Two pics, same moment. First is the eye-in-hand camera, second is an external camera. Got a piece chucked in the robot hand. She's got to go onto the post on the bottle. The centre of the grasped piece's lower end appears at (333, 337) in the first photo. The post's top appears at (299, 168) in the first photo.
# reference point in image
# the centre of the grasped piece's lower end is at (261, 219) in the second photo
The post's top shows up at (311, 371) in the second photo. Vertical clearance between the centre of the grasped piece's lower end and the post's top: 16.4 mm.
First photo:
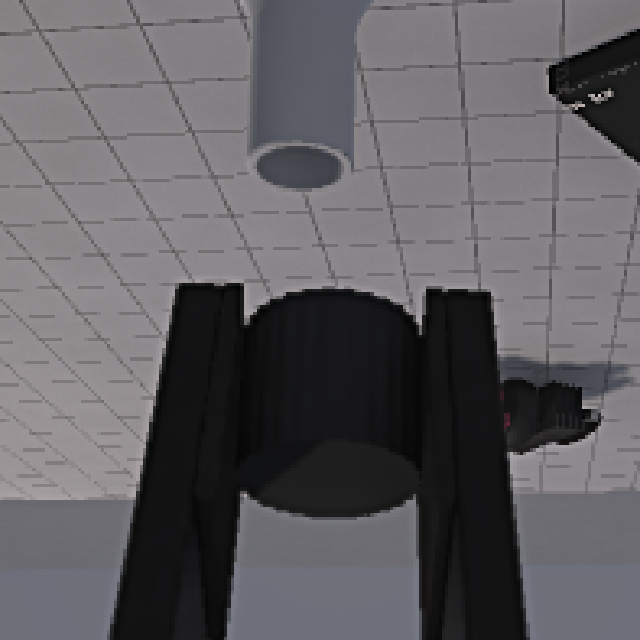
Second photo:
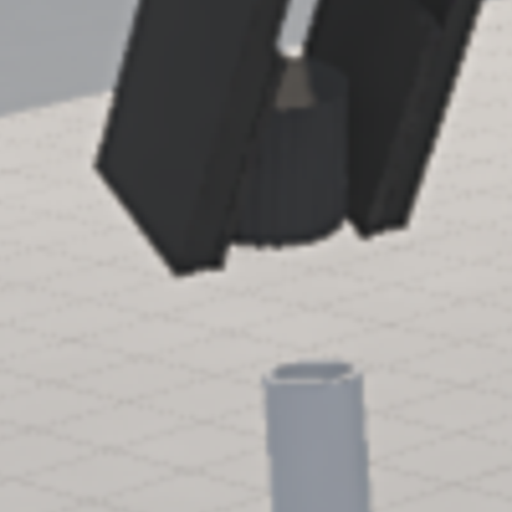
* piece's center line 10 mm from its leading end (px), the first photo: (330, 431)
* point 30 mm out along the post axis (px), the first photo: (290, 471)
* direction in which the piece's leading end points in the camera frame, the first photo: [0.02, -0.91, 0.42]
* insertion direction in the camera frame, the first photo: [0.02, -0.97, 0.25]
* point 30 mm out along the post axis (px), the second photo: (291, 84)
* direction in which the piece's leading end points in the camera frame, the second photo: [-0.03, 0.93, 0.35]
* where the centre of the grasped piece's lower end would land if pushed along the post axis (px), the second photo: (273, 374)
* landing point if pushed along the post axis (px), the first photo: (336, 178)
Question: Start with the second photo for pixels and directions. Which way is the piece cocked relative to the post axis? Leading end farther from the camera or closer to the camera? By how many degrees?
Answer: 8° farther
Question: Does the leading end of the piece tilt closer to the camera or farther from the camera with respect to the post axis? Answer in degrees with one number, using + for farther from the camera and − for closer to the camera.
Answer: +8
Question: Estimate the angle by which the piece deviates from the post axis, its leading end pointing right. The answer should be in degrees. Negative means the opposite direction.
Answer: -6
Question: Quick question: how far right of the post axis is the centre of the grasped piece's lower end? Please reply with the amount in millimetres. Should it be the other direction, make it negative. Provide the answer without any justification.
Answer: -4.0
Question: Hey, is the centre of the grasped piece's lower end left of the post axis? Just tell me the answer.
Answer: yes
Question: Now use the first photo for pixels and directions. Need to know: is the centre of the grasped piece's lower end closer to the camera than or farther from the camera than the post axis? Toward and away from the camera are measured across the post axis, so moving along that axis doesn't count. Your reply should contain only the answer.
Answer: farther
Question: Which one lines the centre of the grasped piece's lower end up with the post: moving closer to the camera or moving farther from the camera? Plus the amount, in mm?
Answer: 1.8 mm closer
